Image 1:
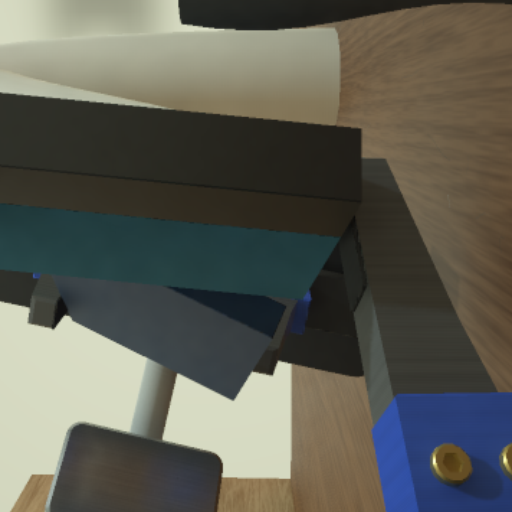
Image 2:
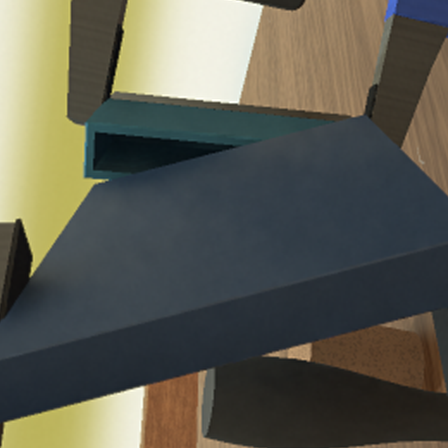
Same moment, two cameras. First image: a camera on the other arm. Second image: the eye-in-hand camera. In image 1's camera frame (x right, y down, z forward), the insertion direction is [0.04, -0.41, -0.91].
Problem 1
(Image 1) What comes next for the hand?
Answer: Roll the gripped slat 20° clockwise, as seen from its rear end. Then push it straight in.
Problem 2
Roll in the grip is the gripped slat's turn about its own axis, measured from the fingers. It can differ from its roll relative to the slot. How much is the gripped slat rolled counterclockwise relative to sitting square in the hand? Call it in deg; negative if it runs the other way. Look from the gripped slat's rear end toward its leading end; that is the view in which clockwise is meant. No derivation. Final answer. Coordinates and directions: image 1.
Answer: 14
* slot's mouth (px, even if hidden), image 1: (154, 257)
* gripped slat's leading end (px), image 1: (154, 262)
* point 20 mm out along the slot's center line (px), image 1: (155, 287)
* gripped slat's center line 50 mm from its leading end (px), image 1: (156, 324)
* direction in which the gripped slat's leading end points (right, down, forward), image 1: [0.05, -0.41, -0.91]
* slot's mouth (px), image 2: (234, 164)
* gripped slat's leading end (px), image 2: (234, 166)
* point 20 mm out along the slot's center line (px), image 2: (236, 188)
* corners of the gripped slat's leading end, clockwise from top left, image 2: (94, 183), (365, 114), (373, 149), (105, 218)
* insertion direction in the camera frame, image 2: [-0.09, -0.29, 0.95]
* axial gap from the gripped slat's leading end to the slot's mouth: 2.4 mm
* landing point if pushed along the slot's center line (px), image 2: (234, 163)
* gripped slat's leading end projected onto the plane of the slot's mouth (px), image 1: (154, 257)
